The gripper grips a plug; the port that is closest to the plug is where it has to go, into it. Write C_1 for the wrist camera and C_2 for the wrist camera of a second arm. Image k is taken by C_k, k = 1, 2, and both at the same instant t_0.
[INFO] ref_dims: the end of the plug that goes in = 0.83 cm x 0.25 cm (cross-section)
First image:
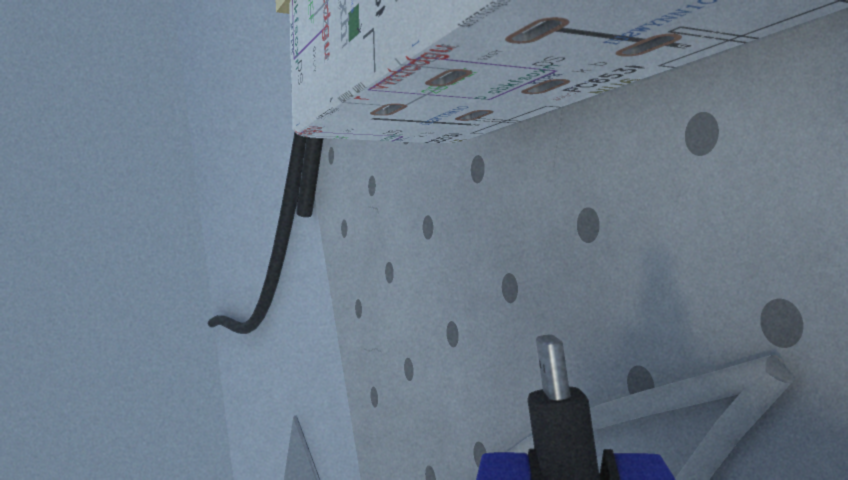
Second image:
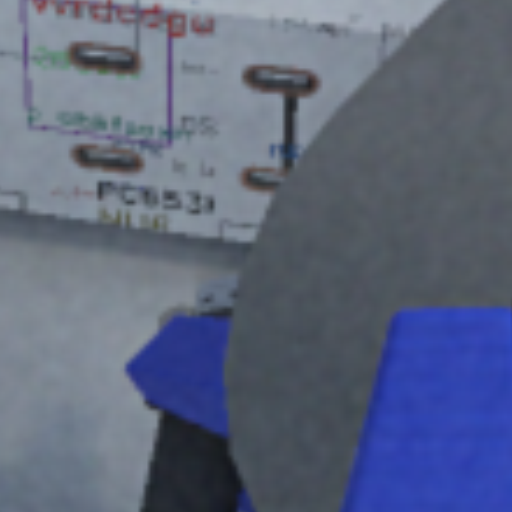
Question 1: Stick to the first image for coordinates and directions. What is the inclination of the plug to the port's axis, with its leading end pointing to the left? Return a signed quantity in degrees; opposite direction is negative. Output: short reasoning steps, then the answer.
Leading end at [548, 338]
10 mm back along its center line: [559, 419]
If it were straight, that would be at [551, 419]
The difference has a component of 8.2 px to the right
At about 8.25 px/mm, that's 8.2 / 8.25 = 1.0 mm
Its back end leans asin(1.0 / 10) = 6° that way, so its leading end points to the left
Answer: 6
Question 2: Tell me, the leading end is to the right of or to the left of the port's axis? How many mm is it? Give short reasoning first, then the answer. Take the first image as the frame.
Leading end at [548, 338], port at [536, 30]
Gap along the axis ≈ 38.5 mm
Pushed straight in, it lands at [536, 31]
Its miss has a component of 0.0 px to the left
Scale that way ≈ 8.07 px/mm
Offset = 0.0 / 8.07 = 0.0 mm
Answer: 0.0 mm
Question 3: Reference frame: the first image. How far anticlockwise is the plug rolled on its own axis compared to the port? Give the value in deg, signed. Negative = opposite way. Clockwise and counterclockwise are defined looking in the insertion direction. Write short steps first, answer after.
Across its leading end, its midline runs from [538, 339] to [558, 337]
Matched to the port, that would run from [540, 340] to [556, 336]
So it's rolled about 27° anticlockwise
Answer: 27
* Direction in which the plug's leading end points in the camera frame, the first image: [-0.13, -0.99, 0.04]
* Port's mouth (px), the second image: [281, 80]
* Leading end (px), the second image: [230, 281]
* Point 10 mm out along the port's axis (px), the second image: [269, 128]
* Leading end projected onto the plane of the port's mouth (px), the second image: [281, 80]
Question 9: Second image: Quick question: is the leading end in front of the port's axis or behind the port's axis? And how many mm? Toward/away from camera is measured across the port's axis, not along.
0.0 mm
